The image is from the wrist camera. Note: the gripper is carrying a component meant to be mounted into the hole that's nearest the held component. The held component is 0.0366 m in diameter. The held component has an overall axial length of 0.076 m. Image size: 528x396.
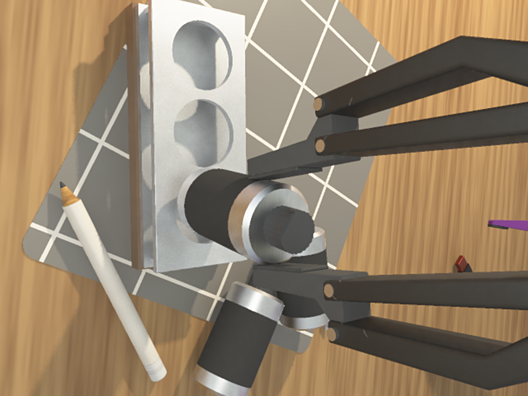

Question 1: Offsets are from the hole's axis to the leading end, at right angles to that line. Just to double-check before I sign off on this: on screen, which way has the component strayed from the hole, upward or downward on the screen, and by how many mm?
Upward, 5.5 mm
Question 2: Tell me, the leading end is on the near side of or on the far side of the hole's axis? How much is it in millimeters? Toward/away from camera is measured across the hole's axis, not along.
near side, 4.0 mm
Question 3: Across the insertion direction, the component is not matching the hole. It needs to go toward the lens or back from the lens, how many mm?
Back from the lens, 4.0 mm.
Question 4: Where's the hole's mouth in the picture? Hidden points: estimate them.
[206, 210]
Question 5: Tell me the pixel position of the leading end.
[207, 200]
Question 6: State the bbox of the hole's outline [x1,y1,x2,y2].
[175, 176, 234, 243]
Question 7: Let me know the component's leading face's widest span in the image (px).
60 px
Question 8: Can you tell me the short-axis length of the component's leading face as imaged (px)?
52 px
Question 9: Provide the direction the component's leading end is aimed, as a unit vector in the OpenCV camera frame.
[-0.59, -0.17, 0.79]
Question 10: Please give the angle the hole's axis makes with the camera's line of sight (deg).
30°
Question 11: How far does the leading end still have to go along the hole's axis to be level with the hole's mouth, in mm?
7.0 mm
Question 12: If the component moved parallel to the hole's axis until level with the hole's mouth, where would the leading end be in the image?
[200, 199]
